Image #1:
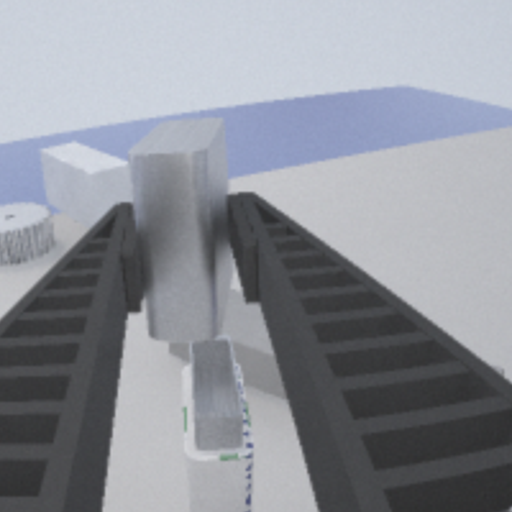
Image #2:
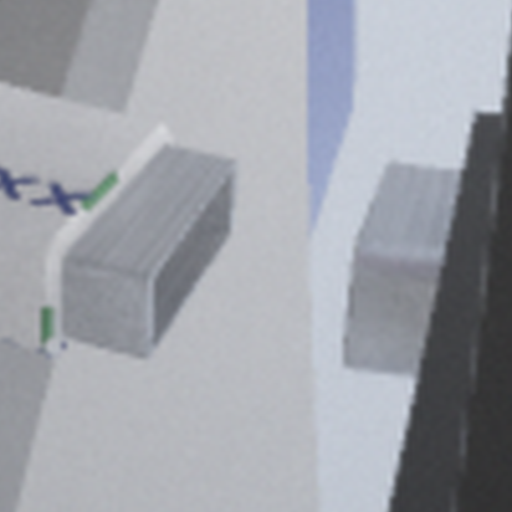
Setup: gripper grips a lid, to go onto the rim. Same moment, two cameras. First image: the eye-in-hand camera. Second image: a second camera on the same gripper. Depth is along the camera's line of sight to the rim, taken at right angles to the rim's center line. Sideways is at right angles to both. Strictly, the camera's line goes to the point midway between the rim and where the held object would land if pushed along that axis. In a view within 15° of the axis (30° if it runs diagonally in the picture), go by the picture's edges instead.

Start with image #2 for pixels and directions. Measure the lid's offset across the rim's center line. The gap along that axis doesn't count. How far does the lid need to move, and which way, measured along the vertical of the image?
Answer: 3 mm toward the bottom

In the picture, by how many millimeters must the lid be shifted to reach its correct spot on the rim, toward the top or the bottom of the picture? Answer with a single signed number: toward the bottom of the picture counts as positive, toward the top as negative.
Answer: +3 mm

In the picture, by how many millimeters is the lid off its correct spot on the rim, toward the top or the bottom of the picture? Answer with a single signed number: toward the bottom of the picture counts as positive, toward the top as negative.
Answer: -3 mm

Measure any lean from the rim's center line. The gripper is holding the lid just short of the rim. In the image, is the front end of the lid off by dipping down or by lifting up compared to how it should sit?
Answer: down

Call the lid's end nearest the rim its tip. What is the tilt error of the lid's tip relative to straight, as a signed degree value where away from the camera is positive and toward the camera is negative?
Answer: -2°
